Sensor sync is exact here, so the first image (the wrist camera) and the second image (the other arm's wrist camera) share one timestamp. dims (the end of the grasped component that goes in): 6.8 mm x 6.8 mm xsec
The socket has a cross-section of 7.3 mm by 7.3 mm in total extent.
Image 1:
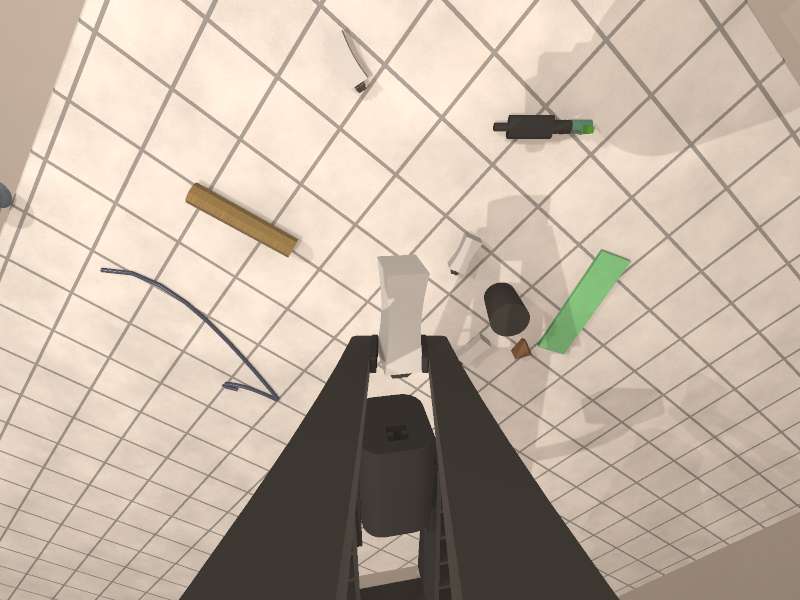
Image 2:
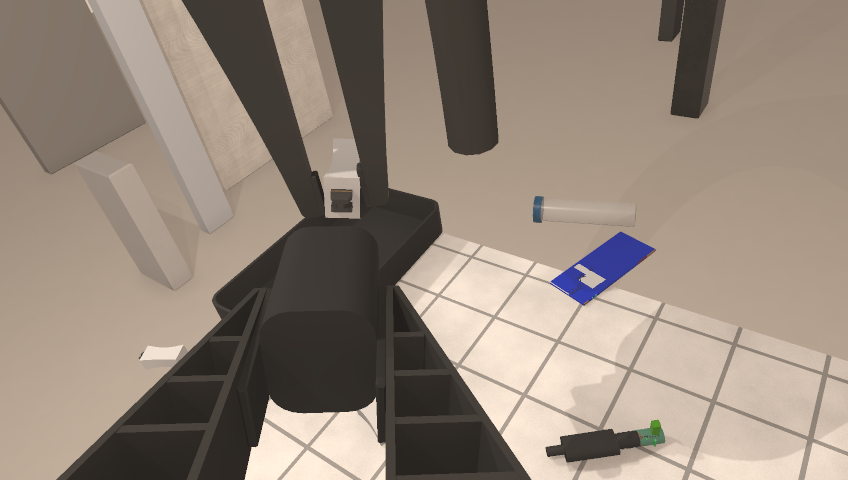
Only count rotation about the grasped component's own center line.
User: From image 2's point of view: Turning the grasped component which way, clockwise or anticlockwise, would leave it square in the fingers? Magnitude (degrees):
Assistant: anticlockwise, 12°
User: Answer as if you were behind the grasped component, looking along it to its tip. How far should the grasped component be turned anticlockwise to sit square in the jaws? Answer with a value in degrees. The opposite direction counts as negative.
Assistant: -12
